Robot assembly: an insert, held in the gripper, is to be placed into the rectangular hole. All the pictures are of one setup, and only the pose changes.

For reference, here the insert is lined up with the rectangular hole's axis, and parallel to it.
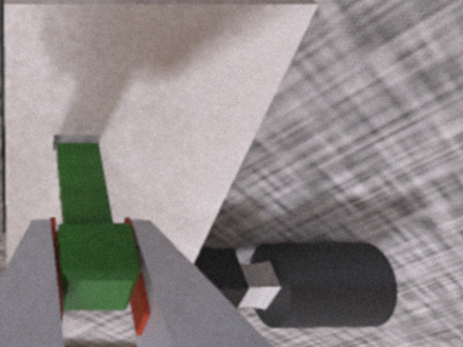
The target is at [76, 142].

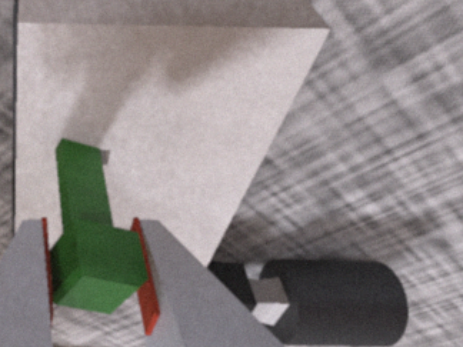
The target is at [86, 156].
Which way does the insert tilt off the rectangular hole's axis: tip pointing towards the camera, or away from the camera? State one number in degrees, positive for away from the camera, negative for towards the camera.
0
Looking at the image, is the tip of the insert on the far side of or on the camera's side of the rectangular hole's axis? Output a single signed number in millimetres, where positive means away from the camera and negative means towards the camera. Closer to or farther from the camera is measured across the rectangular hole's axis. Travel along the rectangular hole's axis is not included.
-3.1
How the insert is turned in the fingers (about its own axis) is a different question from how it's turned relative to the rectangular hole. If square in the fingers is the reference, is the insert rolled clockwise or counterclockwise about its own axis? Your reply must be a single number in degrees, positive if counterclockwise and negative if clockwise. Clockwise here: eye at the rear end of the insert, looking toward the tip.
-20
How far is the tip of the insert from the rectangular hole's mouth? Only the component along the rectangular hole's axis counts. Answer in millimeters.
0.3 mm

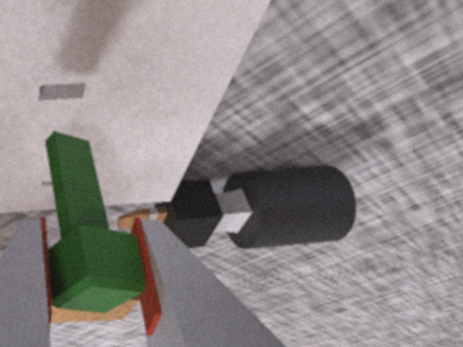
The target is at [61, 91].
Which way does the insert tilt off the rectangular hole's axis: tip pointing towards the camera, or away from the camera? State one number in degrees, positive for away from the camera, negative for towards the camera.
0
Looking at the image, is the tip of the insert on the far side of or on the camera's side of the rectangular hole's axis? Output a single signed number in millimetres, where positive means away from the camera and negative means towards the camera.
2.4
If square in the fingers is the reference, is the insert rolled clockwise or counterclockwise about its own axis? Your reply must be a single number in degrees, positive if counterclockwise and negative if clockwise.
-28
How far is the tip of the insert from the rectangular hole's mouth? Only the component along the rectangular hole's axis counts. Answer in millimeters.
10.1 mm

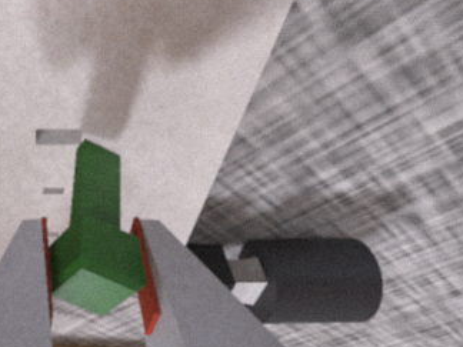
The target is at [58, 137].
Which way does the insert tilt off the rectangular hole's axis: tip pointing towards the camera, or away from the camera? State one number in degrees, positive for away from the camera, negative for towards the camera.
4
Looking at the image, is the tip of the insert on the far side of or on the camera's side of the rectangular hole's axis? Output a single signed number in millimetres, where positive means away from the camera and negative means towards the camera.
2.6
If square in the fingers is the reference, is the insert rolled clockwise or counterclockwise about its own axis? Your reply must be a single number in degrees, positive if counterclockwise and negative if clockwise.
-26
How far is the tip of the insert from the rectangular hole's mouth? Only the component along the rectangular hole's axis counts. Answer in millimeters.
2.8 mm

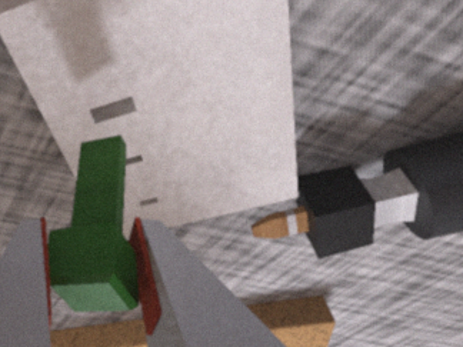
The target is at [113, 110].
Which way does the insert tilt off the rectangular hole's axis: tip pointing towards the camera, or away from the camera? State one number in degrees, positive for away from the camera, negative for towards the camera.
-2
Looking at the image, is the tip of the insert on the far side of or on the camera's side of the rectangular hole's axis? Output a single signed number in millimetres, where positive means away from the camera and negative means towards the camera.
-2.0
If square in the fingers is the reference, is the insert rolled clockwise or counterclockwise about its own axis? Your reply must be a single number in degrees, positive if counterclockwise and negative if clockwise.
29
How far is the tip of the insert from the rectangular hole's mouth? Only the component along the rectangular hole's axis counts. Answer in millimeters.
10.6 mm

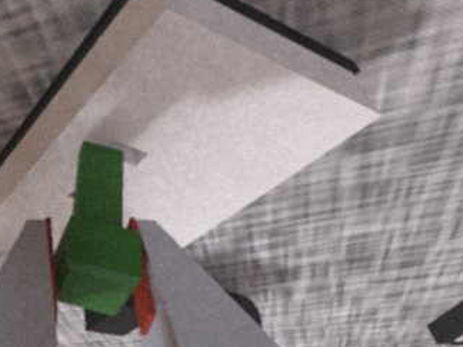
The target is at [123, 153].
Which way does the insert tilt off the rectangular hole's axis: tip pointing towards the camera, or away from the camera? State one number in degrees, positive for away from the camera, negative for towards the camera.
7
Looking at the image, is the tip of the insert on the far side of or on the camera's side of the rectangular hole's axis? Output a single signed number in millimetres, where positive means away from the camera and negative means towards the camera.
-2.9
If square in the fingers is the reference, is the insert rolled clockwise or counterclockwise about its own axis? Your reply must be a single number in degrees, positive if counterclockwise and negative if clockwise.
-10
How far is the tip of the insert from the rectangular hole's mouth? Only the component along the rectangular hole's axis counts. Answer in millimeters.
1.0 mm

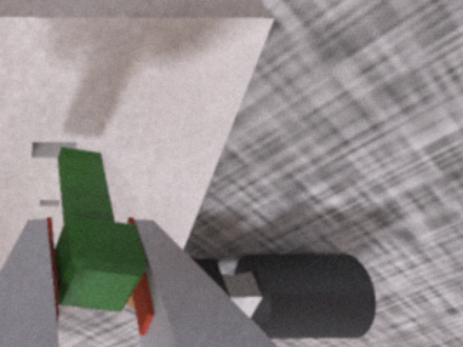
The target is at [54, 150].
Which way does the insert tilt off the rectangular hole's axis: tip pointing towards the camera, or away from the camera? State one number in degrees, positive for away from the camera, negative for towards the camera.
4
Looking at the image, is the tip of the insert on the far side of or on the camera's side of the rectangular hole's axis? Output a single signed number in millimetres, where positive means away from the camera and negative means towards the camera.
-1.3
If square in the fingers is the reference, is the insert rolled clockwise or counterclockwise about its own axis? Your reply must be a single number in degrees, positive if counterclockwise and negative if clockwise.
-10
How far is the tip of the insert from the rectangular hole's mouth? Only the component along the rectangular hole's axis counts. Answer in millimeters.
3.6 mm

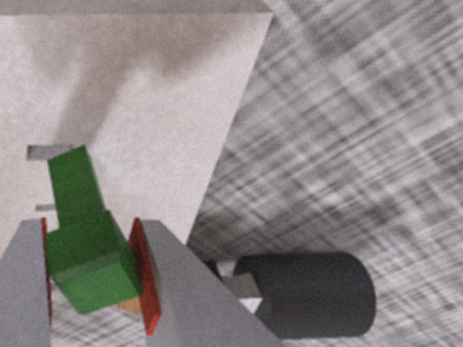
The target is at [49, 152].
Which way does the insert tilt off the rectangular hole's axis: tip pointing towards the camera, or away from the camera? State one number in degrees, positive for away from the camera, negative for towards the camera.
4
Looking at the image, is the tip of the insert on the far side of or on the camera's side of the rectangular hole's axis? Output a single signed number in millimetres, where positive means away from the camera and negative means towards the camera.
0.7
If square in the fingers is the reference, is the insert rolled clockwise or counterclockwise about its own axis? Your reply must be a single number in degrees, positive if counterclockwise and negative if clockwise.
27
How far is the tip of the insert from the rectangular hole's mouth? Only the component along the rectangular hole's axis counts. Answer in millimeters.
1.2 mm
